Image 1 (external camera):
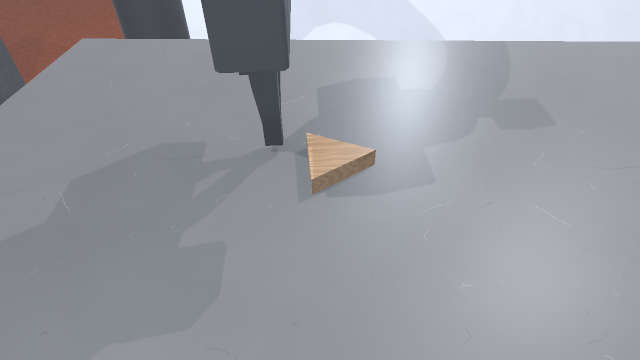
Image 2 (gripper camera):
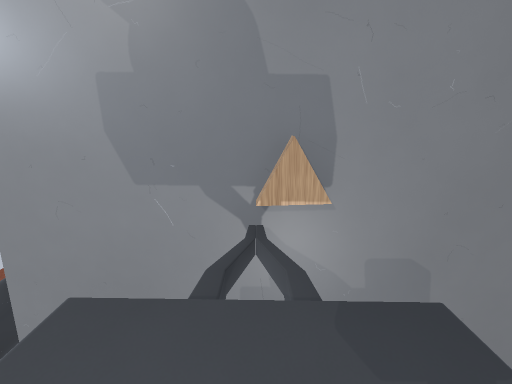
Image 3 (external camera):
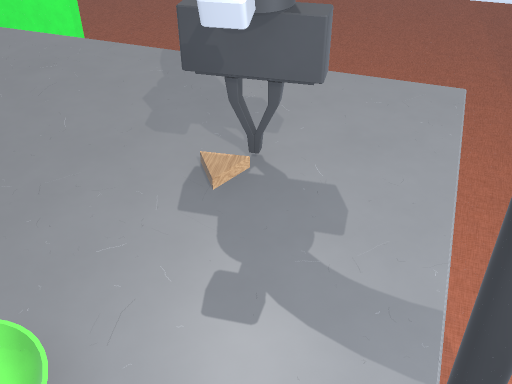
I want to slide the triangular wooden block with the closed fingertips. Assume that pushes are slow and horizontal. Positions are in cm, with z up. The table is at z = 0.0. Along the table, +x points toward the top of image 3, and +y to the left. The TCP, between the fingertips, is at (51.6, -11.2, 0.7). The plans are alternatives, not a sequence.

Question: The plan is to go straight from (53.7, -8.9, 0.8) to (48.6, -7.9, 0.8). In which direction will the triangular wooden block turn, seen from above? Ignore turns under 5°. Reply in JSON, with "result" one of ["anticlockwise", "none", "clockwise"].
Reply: {"result": "none"}

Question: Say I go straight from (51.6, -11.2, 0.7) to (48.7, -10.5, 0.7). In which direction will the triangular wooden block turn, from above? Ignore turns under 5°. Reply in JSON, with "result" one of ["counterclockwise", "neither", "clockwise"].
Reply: {"result": "clockwise"}

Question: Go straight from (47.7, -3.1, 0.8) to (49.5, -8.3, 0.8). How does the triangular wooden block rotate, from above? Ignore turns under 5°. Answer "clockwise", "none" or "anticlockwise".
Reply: clockwise

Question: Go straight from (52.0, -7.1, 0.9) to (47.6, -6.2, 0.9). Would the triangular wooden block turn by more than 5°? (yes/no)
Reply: yes

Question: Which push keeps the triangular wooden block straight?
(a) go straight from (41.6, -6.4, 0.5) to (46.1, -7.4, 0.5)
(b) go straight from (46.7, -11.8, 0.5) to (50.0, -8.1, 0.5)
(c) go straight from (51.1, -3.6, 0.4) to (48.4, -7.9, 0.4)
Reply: (a)

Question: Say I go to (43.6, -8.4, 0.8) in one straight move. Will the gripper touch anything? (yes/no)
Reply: yes

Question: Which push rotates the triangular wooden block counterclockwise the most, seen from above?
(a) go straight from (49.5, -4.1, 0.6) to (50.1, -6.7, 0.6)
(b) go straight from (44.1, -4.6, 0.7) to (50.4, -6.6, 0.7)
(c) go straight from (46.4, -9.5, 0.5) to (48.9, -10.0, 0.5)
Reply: (c)
